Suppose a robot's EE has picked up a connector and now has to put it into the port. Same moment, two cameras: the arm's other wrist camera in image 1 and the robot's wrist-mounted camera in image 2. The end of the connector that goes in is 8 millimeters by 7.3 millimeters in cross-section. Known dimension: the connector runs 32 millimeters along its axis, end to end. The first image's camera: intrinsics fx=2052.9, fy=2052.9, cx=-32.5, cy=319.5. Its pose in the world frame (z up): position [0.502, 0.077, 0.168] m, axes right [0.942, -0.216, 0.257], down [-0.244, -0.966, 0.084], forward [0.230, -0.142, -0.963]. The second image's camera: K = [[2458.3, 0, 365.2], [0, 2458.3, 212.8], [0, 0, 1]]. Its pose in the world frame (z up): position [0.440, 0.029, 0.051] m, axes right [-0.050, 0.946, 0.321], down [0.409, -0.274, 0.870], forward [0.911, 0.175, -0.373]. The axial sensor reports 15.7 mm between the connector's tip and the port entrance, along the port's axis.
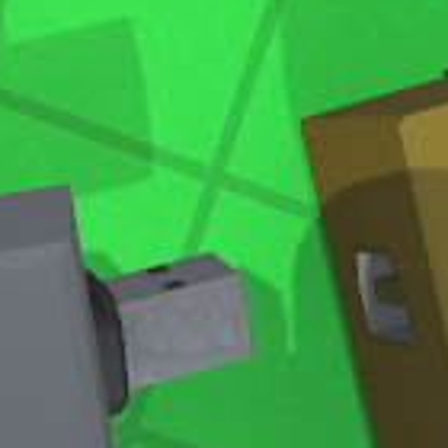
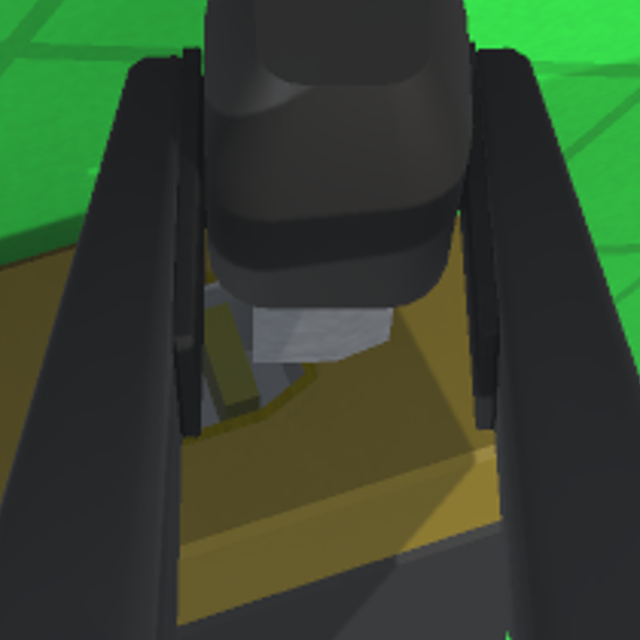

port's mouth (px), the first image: (382, 296)
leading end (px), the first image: (230, 300)
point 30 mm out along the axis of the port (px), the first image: (76, 394)
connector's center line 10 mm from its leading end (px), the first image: (123, 328)
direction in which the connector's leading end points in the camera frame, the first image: [0.94, -0.25, 0.23]
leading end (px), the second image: (319, 294)
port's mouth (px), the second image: (226, 348)
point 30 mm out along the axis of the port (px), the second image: (200, 139)
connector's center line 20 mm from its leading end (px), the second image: (332, 133)
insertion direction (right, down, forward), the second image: [-0.01, 0.40, 0.92]
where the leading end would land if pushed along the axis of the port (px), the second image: (321, 390)
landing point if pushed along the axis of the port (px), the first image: (392, 249)
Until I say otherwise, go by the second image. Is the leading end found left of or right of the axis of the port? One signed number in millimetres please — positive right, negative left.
5.6
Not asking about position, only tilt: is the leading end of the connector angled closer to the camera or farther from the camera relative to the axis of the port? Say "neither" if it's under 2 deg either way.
neither
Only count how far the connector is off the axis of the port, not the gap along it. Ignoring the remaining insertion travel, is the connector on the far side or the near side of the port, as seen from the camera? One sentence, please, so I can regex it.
It is on the near side.
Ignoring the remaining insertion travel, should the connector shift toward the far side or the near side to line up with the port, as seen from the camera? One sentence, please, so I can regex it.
It should shift toward the far side.
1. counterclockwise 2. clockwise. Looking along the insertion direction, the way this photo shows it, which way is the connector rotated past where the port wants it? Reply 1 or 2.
2
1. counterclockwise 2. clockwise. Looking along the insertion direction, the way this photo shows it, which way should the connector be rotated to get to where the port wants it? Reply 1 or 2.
1
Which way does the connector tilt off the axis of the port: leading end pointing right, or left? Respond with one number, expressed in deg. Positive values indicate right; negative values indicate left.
-2
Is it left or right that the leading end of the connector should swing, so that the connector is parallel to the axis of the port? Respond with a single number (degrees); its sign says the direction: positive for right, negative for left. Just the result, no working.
2
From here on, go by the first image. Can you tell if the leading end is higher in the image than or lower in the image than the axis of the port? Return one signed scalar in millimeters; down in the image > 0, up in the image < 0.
-3.7
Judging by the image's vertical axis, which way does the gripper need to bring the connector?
Down
